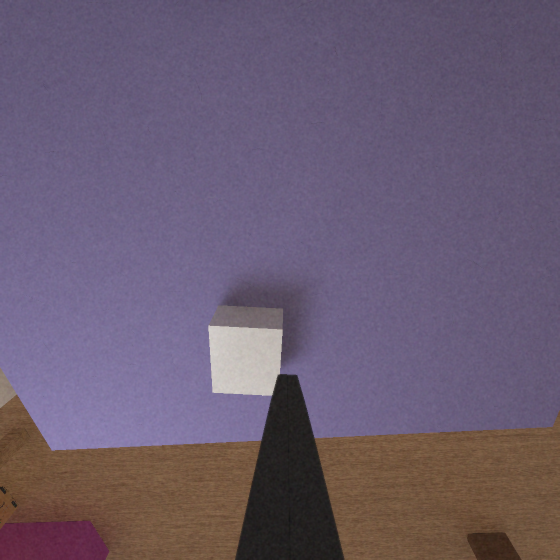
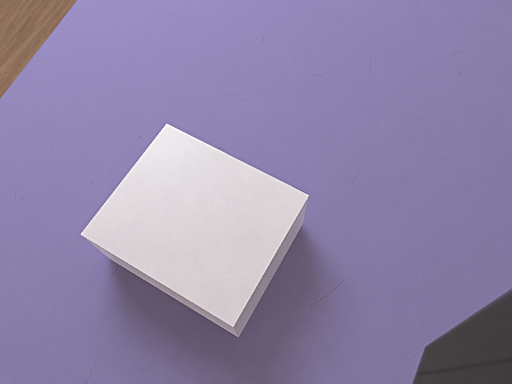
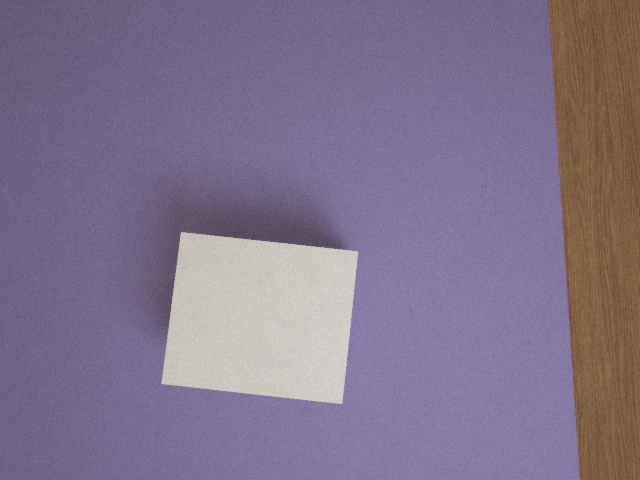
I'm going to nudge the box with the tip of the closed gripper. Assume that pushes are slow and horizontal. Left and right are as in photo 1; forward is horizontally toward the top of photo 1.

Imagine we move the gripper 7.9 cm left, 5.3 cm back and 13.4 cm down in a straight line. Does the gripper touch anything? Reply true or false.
true
